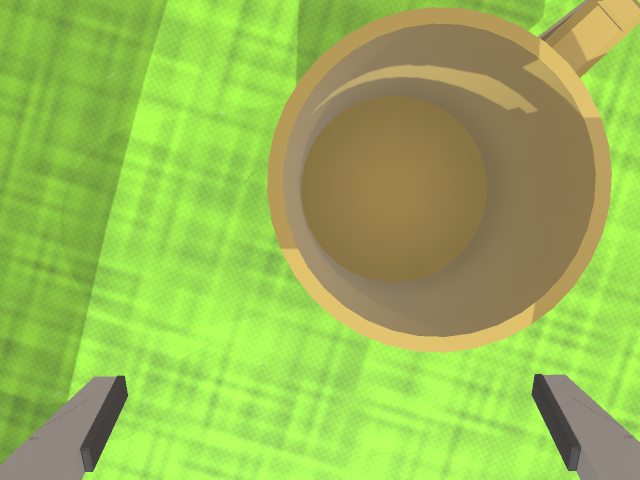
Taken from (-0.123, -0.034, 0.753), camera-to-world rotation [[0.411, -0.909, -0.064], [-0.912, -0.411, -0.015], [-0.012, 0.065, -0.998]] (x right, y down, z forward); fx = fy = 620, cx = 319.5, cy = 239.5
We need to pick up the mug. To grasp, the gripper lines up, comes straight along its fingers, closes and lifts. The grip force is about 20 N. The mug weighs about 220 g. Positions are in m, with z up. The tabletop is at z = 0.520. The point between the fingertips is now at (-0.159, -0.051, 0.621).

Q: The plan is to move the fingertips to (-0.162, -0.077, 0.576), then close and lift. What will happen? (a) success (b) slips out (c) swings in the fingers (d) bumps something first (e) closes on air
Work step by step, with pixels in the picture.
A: Open fingertips: (254, 384) and (557, 383)
Their height above the table: 0.056 m
Way in: clear.
Between the pads: nothing. They close 0.018 m to the side of it.
Answer: e

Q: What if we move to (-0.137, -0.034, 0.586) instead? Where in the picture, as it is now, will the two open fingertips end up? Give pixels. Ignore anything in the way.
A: (144, 248) and (468, 246)

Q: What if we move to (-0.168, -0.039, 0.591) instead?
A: (108, 364) and (438, 362)

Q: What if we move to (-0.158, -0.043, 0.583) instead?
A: (147, 327) and (463, 326)

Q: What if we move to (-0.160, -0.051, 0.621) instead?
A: (126, 387) and (531, 385)

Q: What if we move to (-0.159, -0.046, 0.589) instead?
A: (150, 342) and (476, 340)

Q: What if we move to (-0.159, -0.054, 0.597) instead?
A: (166, 361) and (510, 359)

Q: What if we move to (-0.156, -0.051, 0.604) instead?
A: (154, 352) and (515, 351)
